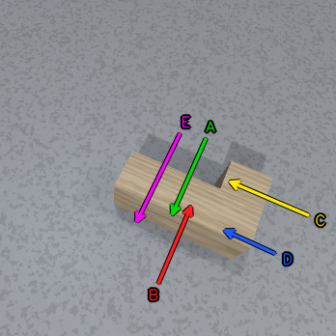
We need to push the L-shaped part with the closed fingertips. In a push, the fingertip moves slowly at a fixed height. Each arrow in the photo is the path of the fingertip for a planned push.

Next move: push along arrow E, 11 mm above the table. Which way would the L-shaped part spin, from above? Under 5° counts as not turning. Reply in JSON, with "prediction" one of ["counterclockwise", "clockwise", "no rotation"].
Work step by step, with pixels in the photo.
The push goes from (179, 134) to (137, 220).
In the photo, it goes mostly down.
The center of mass is at (194, 203).
The push's line passes left of the center of mass.
Pushing down, left of the center of mass, turns it counterclockwise.
Answer: {"prediction": "counterclockwise"}
